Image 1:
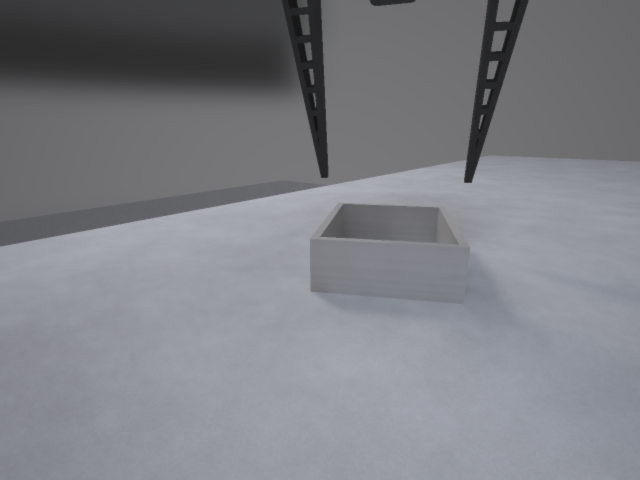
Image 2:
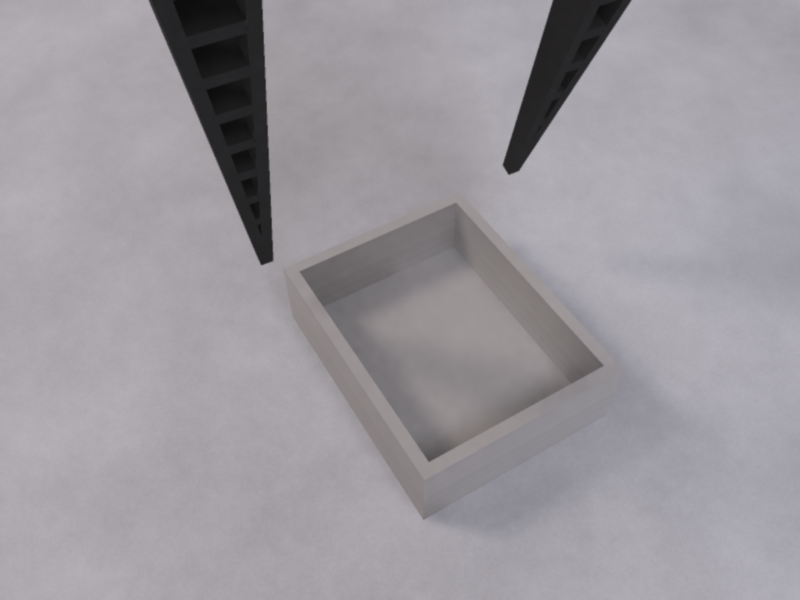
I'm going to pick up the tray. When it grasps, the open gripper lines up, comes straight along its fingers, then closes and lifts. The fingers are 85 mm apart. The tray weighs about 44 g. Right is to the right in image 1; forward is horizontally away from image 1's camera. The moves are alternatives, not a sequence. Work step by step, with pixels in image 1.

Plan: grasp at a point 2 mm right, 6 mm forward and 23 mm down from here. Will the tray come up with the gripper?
Open fingertips: (329, 209) and (459, 216)
Their height above the table: 22 mm
Way in: clear.
The fingers overlap it by 5 mm from their tips.
Width at the pads: 71 mm
Once gripped, the pads press on it head-on.
Weight: about 44 g
Center of mass: (387, 249)
The pads can hold that.
Answer: Yes.

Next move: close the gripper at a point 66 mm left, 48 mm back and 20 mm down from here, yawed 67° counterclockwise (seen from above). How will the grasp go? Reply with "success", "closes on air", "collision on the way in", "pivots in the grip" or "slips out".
Open fingertips: (214, 249) and (330, 215)
Their height above the table: 25 mm
Way in: a finger hits the tray at (336, 213).
Answer: collision on the way in

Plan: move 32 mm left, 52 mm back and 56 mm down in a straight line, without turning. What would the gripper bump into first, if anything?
Path of the gripper's tip: (392, 179) to (345, 296)
Height above the table: 46 mm to -11 mm
After 30 mm, a finger hits the tray at (452, 219).
Answer: The tray

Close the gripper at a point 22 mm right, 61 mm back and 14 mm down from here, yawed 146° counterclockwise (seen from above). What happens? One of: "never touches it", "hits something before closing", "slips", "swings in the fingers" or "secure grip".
Open fingertips: (391, 209) and (557, 242)
Their height above the table: 32 mm
Way in: clear.
Between the pads: nothing. They close 5 mm short of it.
Answer: never touches it

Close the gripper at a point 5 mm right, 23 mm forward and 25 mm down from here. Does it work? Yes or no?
Open fingertips: (334, 207) and (455, 214)
Their height above the table: 20 mm
Way in: clear.
Between the pads: nothing. They close 5 mm to the side of it.
Answer: No

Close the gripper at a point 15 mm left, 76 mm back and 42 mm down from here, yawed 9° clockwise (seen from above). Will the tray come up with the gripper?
Open fingertips: (305, 275) and (484, 306)
Their height above the table: 4 mm
Way in: clear.
The fingers overlap it by 24 mm from their tips.
They meet a corner or a slope.
That's too steep for friction to hold.
Answer: No.
